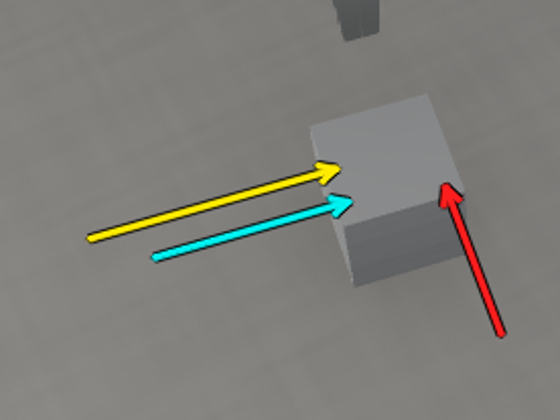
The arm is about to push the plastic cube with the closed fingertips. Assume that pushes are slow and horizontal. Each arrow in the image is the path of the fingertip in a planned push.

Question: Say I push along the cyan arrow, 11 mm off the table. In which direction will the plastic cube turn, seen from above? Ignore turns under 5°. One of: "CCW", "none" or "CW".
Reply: none
